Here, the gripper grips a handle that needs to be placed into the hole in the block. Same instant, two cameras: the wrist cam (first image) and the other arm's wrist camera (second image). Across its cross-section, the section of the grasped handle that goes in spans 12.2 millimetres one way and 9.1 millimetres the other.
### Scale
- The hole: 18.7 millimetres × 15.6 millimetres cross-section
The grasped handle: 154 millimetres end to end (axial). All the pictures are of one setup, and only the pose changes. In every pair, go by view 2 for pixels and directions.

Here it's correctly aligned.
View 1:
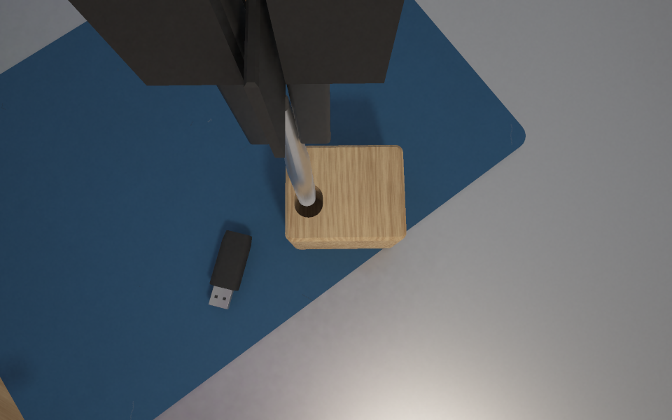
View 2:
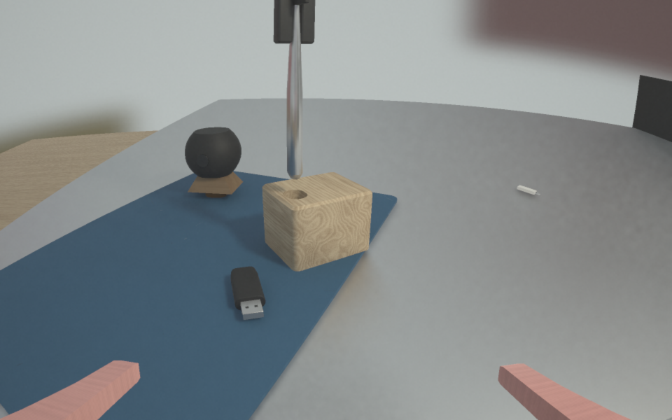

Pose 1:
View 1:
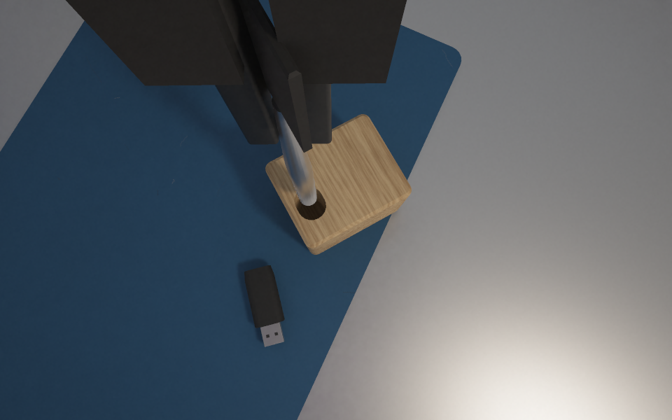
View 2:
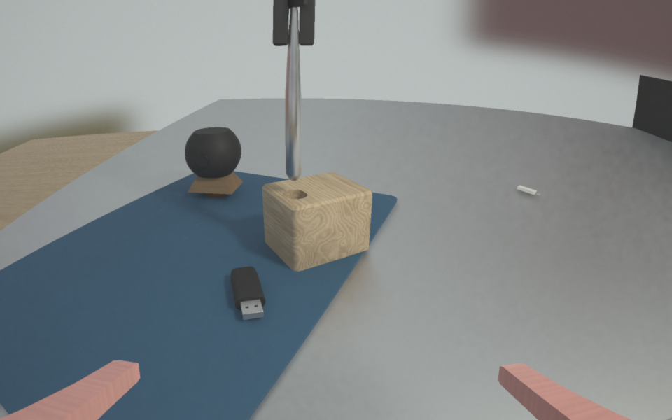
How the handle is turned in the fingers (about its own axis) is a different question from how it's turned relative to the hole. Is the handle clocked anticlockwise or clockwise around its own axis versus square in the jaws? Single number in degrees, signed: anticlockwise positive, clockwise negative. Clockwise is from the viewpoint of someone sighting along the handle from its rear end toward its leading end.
28
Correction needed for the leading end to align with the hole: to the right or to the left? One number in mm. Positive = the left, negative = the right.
-1.0
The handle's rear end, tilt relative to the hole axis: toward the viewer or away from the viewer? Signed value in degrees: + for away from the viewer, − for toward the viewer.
0

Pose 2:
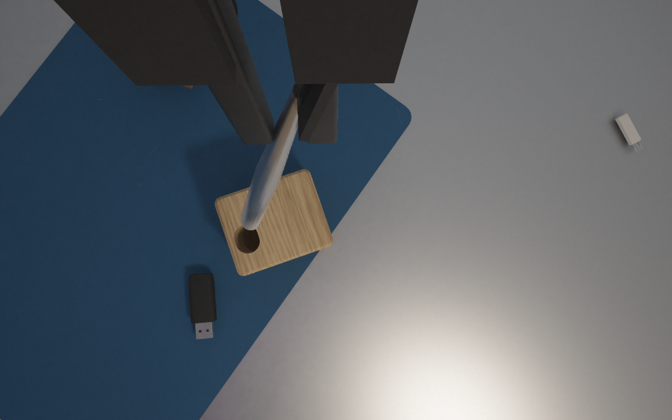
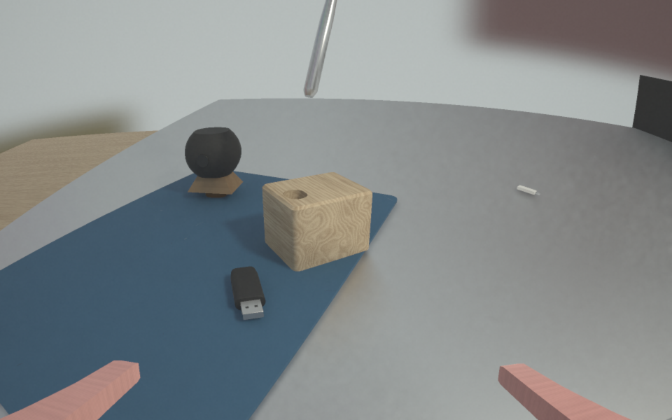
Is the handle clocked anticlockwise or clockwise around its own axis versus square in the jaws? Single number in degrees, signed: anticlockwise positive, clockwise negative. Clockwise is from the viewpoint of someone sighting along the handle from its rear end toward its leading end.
3
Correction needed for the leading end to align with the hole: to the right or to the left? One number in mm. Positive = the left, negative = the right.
9.5
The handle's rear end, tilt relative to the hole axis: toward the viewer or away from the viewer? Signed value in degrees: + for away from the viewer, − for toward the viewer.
19

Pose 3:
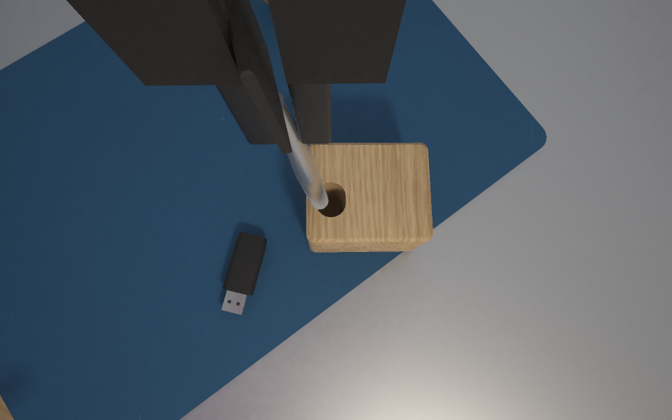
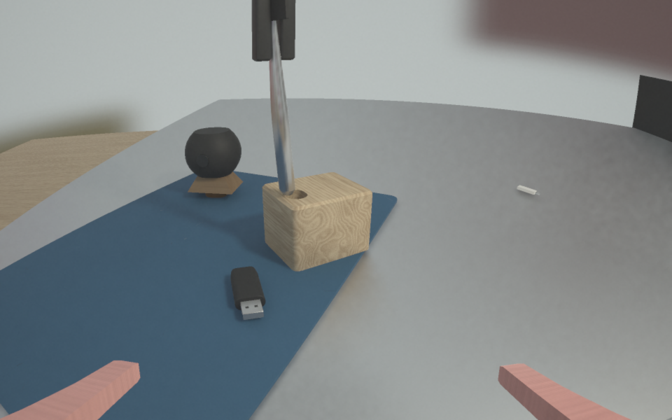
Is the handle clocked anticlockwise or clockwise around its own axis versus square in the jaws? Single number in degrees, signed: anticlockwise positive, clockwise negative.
13
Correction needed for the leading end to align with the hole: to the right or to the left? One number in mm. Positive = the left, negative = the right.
-5.1
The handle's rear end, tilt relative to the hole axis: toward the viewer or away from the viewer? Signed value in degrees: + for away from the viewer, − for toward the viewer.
-3

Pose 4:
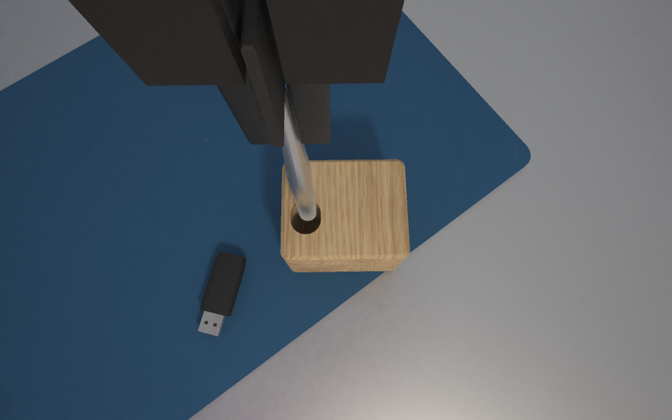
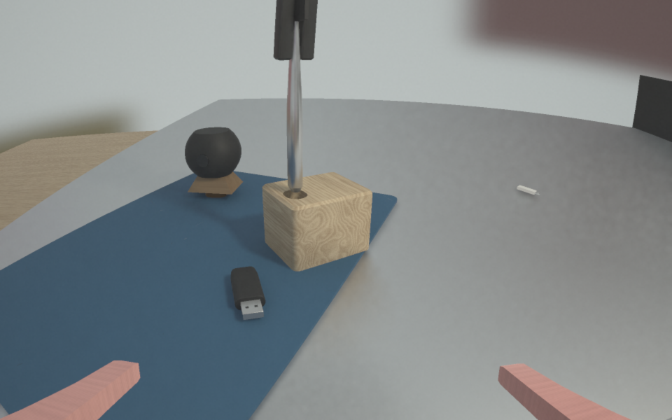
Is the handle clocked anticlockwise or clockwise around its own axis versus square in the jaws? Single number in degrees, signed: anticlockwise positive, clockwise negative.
0
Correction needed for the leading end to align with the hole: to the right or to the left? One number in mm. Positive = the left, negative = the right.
0.2
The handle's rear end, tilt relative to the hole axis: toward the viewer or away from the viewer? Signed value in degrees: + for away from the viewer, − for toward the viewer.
0
